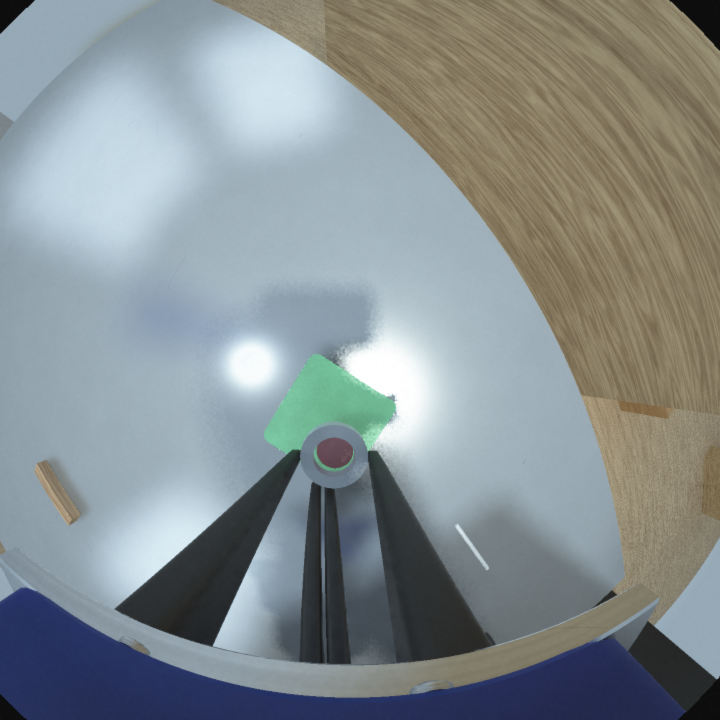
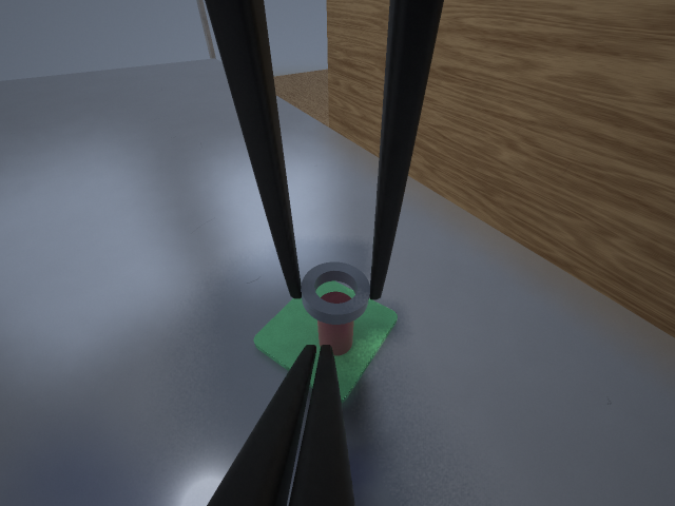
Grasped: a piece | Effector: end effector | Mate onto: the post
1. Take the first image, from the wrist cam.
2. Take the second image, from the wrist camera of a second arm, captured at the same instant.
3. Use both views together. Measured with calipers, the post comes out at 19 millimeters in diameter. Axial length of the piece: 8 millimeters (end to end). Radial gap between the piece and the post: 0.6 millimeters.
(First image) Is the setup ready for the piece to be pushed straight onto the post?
No. Tilt the piece's rear end 3 degrees left, pivoting on its leading end. Move the piece 1.0 mm away from the camera. Then push it straight on.
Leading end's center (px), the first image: [333, 452]
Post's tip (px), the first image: [334, 451]
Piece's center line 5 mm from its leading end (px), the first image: [334, 456]
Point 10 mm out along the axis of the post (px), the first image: [334, 457]
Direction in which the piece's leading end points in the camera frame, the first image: [-0.08, -0.02, 1.00]
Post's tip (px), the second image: [335, 306]
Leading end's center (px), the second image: [335, 296]
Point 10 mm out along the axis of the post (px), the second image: [335, 292]
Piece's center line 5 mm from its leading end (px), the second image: [335, 289]
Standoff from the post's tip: 6.0 mm
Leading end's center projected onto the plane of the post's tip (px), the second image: [335, 304]
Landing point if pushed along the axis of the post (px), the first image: [334, 449]
